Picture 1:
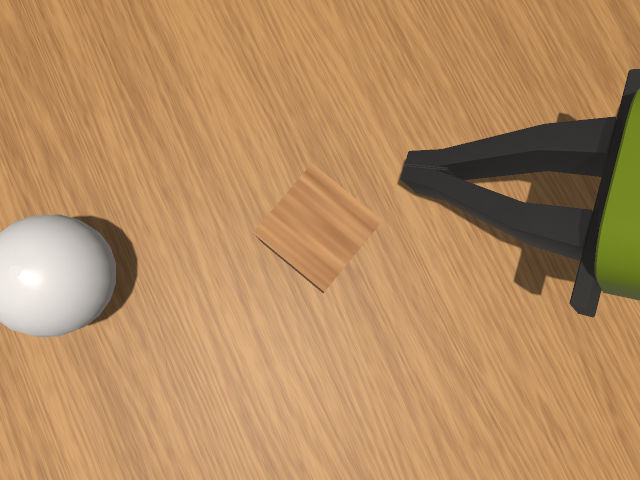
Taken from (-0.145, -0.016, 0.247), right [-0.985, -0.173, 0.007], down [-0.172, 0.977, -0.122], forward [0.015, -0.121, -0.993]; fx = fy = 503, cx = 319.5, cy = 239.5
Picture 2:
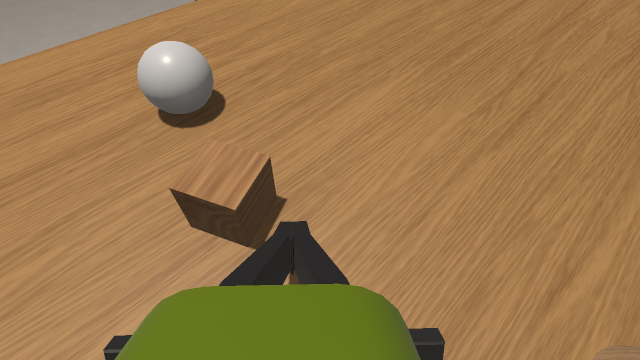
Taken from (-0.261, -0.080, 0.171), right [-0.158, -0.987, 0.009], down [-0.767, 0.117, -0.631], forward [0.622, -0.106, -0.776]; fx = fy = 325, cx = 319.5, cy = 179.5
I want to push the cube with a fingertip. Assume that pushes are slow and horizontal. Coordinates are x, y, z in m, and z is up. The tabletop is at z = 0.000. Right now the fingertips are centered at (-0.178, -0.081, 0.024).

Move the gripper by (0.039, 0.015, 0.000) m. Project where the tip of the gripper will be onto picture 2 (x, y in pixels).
(260, 182)

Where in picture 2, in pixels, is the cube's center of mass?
(229, 192)

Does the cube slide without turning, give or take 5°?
No

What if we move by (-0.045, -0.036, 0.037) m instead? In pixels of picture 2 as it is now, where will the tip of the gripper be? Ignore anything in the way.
(406, 283)

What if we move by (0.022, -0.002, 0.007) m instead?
(292, 195)

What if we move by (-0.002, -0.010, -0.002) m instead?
(313, 240)

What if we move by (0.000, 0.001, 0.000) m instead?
(291, 238)
